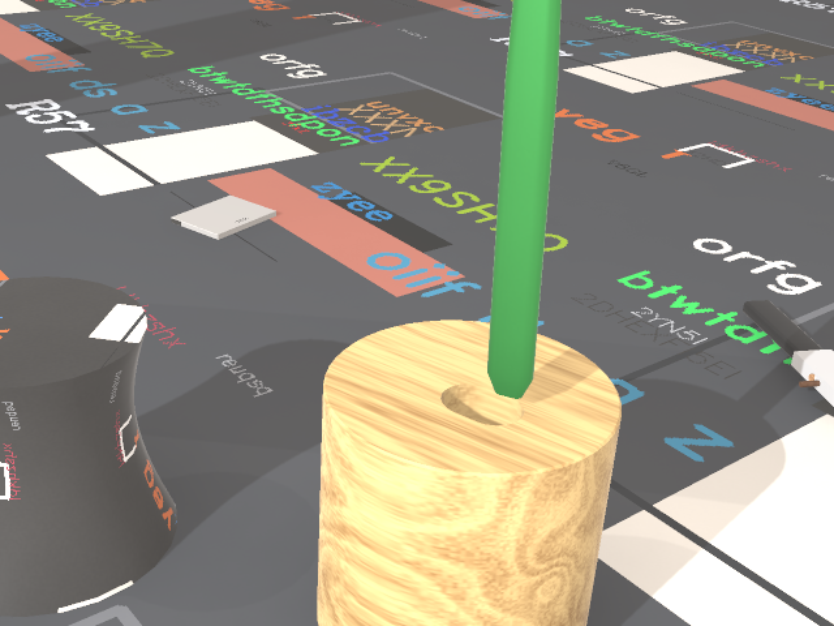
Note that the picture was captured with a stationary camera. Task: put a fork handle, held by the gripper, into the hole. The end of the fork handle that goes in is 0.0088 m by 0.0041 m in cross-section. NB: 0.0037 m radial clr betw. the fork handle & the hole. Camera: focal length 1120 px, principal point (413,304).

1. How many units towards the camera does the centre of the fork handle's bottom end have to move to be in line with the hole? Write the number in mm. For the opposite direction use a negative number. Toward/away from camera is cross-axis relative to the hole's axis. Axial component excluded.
-0.7
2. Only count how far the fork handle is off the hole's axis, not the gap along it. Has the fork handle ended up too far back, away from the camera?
No
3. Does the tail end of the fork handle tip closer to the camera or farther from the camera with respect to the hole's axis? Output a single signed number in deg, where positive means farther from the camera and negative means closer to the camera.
+1
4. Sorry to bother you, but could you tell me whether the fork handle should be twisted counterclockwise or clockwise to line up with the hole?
Clockwise
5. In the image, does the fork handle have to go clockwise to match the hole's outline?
Yes.
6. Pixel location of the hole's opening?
(482,404)
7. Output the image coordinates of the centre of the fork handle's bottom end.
(508,393)
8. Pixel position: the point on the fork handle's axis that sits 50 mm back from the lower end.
(527,131)
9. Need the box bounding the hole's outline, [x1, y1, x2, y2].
[441, 384, 524, 425]
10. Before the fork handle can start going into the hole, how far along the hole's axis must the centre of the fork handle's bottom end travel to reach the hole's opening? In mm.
3.3 mm
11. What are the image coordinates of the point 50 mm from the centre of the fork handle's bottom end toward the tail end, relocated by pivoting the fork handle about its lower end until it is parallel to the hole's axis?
(538,133)
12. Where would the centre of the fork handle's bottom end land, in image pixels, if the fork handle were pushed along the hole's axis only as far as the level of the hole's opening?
(507,408)
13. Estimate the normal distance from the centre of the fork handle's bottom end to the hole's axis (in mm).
4.7 mm
